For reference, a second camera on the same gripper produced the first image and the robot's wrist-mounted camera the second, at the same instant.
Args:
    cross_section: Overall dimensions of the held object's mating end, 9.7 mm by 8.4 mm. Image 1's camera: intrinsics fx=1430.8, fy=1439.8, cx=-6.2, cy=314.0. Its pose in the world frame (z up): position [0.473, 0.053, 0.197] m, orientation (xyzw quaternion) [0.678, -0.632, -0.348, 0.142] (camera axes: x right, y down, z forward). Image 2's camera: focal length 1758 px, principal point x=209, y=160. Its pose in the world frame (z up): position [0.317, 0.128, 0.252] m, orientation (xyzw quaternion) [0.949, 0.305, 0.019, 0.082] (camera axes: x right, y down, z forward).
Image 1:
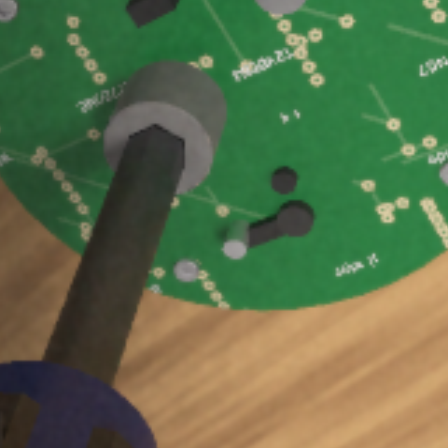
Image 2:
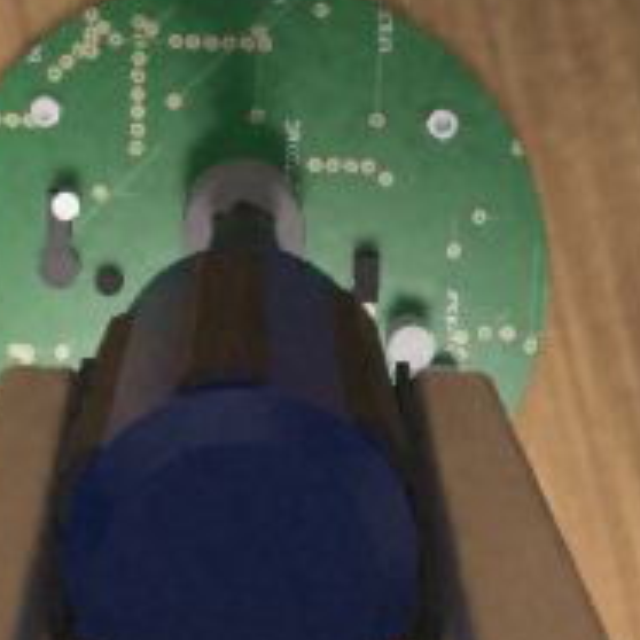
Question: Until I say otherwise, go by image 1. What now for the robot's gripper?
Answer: It's lined up and straight, so guide it straight in.
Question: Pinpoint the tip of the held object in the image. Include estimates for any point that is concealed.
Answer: x=156, y=151
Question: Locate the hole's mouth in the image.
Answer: x=156, y=151
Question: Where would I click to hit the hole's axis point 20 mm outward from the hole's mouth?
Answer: x=127, y=228
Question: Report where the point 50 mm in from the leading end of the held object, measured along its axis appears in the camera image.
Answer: x=78, y=368
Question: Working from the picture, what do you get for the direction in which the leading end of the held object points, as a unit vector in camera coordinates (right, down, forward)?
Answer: [0.28, -0.64, 0.72]
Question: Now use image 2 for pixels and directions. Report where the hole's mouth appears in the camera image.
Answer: x=243, y=235
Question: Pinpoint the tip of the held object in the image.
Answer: x=244, y=236
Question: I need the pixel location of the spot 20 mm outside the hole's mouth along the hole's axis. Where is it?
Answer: x=244, y=269
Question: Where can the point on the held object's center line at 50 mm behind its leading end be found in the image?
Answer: x=243, y=335
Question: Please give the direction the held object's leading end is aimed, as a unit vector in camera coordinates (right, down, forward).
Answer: [0.02, -0.17, 0.98]
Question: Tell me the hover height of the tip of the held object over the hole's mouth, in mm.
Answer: 0 mm
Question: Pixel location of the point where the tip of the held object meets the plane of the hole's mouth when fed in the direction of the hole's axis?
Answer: x=244, y=236
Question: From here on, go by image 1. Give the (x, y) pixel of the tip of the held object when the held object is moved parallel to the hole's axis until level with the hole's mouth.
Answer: x=157, y=150
